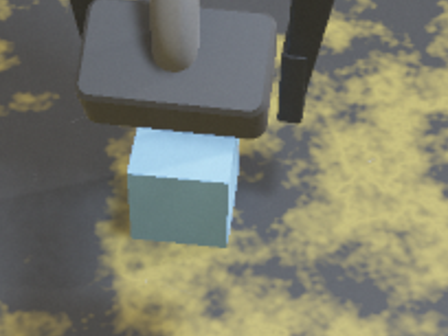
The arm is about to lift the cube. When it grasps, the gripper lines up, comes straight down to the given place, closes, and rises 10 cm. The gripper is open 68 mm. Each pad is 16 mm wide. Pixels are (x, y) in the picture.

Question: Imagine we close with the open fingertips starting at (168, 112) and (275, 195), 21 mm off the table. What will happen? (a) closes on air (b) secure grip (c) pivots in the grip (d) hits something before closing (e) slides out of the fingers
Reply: e
